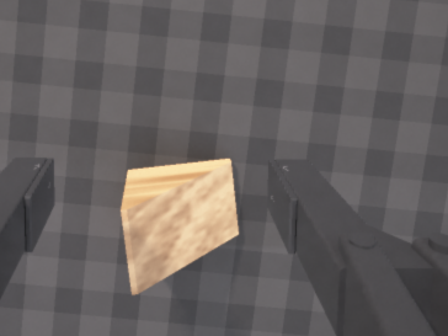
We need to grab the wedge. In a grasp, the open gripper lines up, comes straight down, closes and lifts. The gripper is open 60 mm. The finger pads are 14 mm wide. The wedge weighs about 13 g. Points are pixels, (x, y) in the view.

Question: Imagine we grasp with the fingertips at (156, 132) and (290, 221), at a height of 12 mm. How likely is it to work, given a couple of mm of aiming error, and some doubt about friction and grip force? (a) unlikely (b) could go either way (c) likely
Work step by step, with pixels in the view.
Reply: Way in: clear.
The fingers overlap it by 1 mm from their tips.
They only catch its edge, so the first finger pushes it aside.
Answer: a
